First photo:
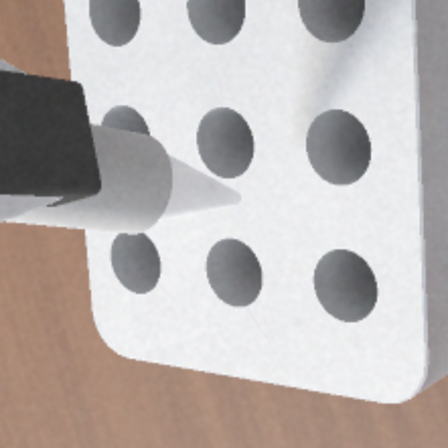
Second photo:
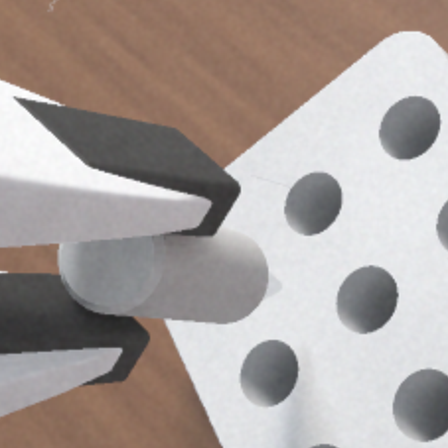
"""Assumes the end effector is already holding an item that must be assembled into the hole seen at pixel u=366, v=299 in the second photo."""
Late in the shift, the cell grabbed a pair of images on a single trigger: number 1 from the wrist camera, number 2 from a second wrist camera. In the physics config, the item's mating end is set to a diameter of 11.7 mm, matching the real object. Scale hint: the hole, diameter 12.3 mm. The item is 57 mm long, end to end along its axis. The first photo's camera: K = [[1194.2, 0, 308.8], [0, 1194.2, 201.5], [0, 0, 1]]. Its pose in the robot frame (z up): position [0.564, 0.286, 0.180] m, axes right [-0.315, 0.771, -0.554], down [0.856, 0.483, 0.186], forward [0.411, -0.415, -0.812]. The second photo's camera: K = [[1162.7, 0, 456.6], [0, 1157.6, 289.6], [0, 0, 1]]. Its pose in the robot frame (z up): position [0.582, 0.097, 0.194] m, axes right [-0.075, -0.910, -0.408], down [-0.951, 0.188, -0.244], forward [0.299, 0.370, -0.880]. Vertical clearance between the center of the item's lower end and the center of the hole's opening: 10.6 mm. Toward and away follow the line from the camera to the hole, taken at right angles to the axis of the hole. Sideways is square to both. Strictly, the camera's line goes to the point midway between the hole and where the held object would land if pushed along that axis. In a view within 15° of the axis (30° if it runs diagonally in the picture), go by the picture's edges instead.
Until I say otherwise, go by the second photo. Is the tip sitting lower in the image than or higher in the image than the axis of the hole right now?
Lower
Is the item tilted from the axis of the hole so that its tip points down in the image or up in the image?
Up
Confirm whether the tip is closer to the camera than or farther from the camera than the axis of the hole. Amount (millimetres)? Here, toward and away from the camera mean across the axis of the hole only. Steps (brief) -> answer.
The second photo: tip at (275, 286), hole at (366, 299)
The first photo: tip at (235, 198), hole at (225, 143)
Let g be the gap along the axis, d the offset away from the second photo's camera, and s the offset downward in the second photo
s ≈ 4.6 mm
In the second photo it looks 14.8 mm out along the axis: 0.53 g + 0.85 d - 0.02 s = 14.8
In the first photo it looks 0.4 mm out along the axis: 0.63 g - 0.25 d - 0.74 s = 0.4
Solving: g = 10.4 mm, d = 11.0 mm
Answer: 11.0 mm farther
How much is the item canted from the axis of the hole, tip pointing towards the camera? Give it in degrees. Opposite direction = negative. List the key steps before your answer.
If it were straight, the item would be seen about 36° from end-on
It's seen about 21° from end-on
Its tail end leans 36 - 21 = 15° closer to the camera, so its tip points farther from the camera
Answer: -15
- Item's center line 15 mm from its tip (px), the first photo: (169, 188)
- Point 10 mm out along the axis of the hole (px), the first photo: (187, 152)
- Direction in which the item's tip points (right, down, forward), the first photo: [0.61, 0.09, 0.79]
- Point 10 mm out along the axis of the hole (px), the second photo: (338, 285)
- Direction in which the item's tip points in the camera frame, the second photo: [0.21, 0.06, 0.98]
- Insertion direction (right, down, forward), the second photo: [0.41, 0.24, 0.88]
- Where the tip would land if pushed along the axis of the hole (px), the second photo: (308, 300)
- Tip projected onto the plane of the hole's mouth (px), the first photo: (274, 186)
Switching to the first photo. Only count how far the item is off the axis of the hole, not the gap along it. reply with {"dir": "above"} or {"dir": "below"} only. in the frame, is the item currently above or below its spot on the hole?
{"dir": "below"}
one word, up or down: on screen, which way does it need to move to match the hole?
up
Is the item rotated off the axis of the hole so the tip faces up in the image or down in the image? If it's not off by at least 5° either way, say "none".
Down
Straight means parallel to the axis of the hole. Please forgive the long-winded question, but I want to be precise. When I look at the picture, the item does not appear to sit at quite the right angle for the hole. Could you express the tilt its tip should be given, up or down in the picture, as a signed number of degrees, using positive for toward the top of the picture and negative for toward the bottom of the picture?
+16°
